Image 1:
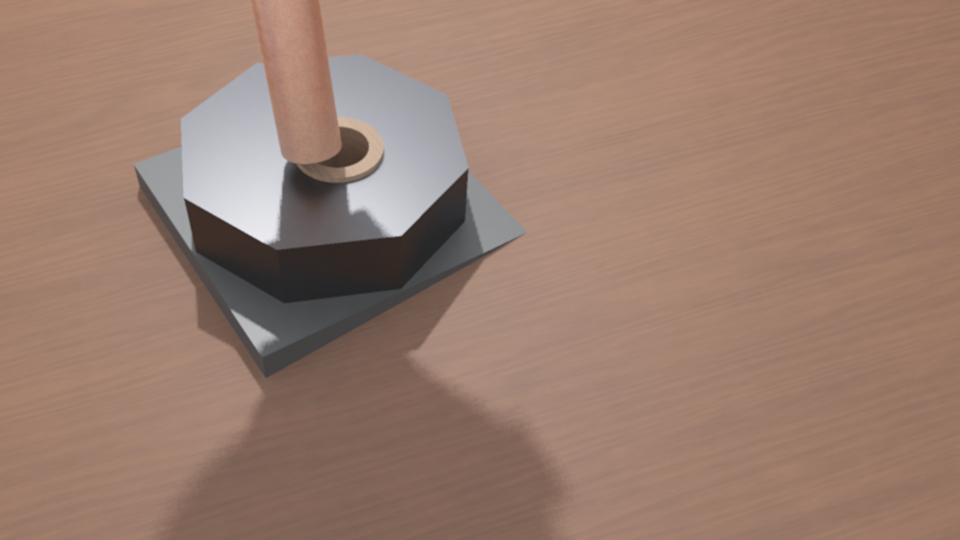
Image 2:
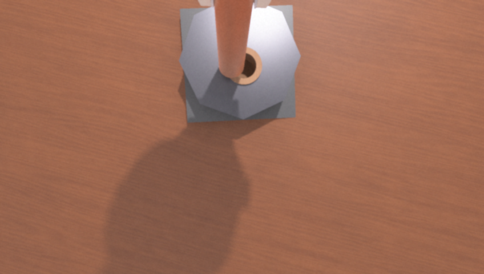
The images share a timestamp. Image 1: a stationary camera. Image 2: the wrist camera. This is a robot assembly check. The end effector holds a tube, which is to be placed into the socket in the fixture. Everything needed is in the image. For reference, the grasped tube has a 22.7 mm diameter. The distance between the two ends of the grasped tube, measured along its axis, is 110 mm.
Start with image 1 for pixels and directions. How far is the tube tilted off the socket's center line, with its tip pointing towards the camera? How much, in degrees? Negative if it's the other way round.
13

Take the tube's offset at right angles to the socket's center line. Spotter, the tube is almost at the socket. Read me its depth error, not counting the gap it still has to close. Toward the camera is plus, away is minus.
+5.9 mm

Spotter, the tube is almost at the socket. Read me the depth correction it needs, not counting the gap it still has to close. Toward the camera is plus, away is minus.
-5.9 mm
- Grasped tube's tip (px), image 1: [311, 148]
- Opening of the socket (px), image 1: [338, 146]
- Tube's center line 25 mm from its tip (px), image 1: [300, 87]
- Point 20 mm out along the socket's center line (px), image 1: [335, 106]
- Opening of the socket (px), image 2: [243, 65]
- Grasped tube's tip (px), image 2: [231, 66]
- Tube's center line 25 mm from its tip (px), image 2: [231, 52]
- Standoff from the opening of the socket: 5.3 mm
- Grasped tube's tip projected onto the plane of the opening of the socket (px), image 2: [231, 67]
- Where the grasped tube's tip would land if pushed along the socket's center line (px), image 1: [312, 158]
